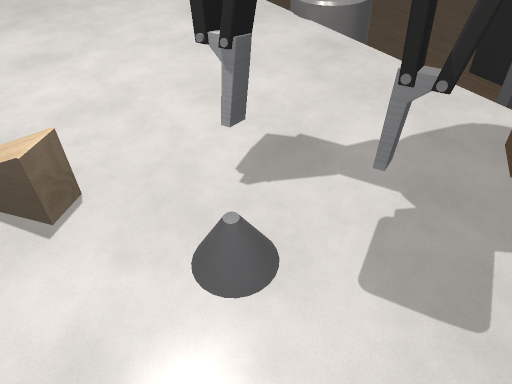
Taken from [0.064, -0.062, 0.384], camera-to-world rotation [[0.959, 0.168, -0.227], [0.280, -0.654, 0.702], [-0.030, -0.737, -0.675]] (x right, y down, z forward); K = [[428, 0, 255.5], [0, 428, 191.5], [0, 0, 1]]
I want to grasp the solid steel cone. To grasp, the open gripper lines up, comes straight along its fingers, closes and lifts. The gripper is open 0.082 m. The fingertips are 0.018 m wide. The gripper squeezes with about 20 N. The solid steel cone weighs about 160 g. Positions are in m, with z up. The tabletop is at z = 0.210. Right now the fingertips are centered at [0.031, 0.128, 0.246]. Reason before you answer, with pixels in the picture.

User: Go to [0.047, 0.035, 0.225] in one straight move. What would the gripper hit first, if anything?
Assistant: Path of the gripper's tip: [303, 141] to [294, 313]
Height above the table: 0.036 m to 0.015 m
After 0.067 m, a finger hits the solid steel cone at [219, 222].
Answer: The solid steel cone
